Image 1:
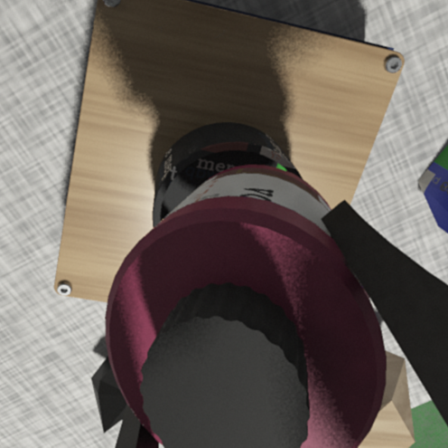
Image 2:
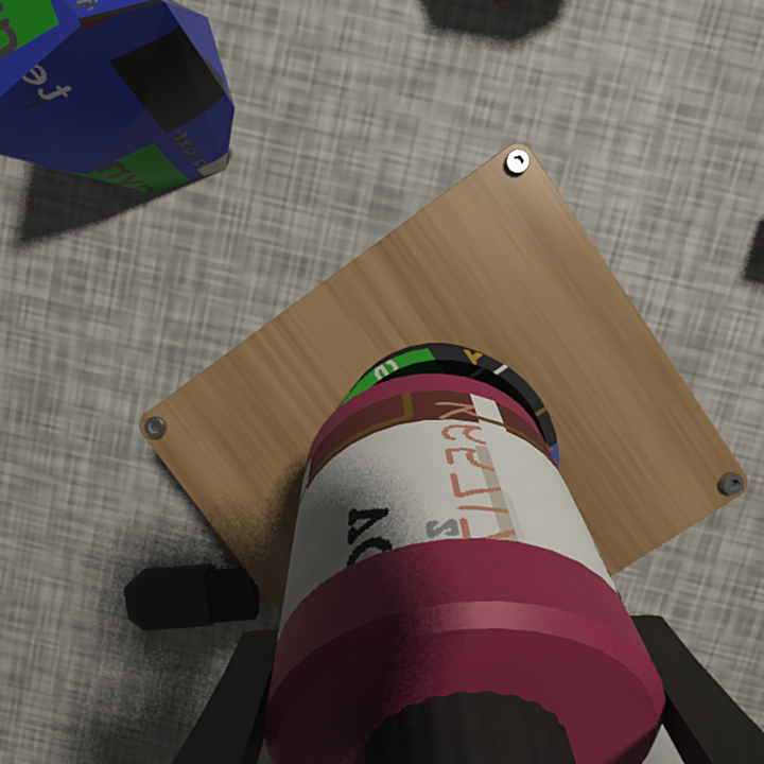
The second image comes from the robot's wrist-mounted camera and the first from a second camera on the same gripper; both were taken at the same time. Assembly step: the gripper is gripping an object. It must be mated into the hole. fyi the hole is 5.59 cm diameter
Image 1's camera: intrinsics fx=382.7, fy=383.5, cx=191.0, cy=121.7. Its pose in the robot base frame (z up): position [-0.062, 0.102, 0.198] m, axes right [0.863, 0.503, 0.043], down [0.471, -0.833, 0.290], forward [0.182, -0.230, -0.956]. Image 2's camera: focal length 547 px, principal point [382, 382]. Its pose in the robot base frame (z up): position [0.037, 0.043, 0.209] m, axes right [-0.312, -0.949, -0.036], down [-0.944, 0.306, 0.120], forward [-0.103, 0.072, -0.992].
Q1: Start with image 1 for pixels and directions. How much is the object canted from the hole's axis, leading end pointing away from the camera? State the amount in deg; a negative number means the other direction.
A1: 19
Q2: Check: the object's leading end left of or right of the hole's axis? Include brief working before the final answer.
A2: Leading end at [257, 243], hole at [232, 217]
Gap along the axis ≈ 19.5 mm
Pushed straight in, it lands at [246, 214]
Its miss has a component of 15.1 px right
Scale that way ≈ 2.58 px/mm
Offset = 15.1 / 2.58 = 5.9 mm
Final answer: right
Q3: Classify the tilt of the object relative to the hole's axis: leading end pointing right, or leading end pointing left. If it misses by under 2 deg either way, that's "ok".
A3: right
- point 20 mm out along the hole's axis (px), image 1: [240, 248]
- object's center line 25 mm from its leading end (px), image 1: [249, 275]
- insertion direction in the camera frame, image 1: [-0.04, -0.29, 0.96]
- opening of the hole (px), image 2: [441, 464]
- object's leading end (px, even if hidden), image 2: [425, 474]
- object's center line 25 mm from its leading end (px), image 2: [437, 557]
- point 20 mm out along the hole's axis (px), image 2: [447, 487]
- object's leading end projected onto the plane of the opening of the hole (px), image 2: [422, 453]
